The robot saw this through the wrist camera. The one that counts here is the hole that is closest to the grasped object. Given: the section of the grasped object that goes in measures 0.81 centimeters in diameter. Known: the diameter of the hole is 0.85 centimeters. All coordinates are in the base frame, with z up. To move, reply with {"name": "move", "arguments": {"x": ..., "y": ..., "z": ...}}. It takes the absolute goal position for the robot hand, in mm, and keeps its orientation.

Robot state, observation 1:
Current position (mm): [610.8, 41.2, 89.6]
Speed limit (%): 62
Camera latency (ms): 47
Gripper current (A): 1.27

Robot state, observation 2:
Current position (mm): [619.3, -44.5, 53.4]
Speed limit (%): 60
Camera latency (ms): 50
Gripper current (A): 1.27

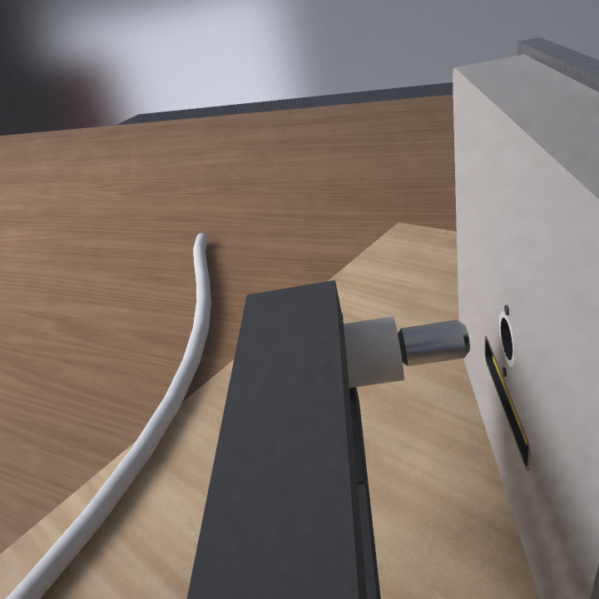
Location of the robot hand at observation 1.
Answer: [610.8, 41.2, 89.6]

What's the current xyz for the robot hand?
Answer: [619.3, -44.5, 53.4]
